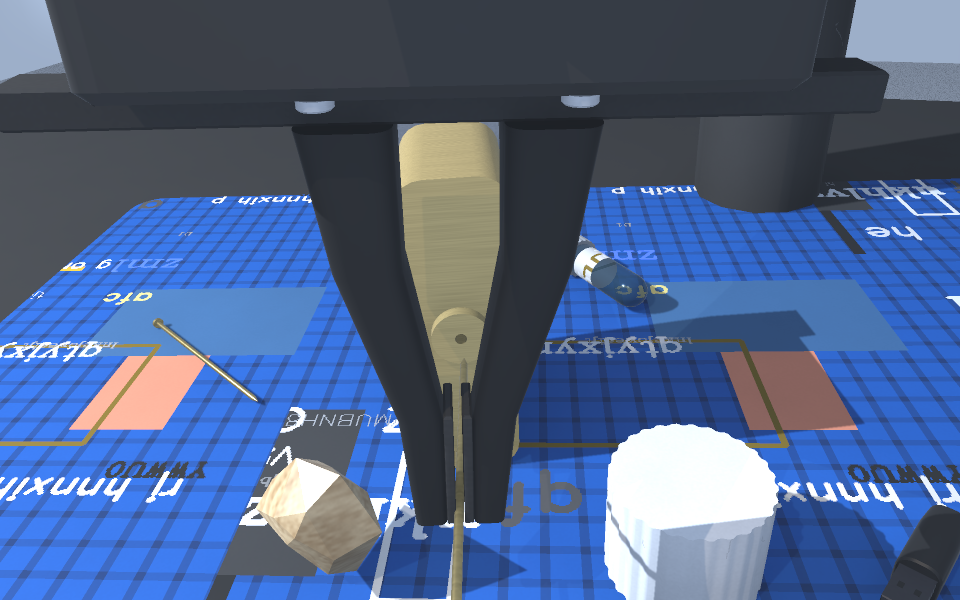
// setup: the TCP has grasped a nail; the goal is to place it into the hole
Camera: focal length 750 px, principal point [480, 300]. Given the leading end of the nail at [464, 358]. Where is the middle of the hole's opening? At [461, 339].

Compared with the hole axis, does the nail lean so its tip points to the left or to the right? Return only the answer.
Right
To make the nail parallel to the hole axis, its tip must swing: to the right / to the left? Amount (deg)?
Left, 3°
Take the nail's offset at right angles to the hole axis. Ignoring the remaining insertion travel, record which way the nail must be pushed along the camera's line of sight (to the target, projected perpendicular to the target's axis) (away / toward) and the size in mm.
Away, 1.6 mm
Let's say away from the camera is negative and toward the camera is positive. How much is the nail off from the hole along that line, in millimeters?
+1.6 mm
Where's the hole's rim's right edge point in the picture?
[467, 338]
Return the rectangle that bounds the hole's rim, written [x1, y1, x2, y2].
[455, 334, 467, 344]
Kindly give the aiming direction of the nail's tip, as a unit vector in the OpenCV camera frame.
[0.00, -0.50, 0.86]
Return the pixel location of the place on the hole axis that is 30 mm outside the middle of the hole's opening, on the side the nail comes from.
[464, 411]
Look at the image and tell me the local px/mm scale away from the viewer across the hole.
3.2
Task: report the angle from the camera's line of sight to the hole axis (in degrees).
33°
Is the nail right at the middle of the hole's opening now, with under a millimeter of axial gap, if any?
No
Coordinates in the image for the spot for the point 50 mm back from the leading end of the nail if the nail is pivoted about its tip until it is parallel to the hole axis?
[472, 507]
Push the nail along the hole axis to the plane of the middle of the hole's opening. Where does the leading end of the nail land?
[462, 334]
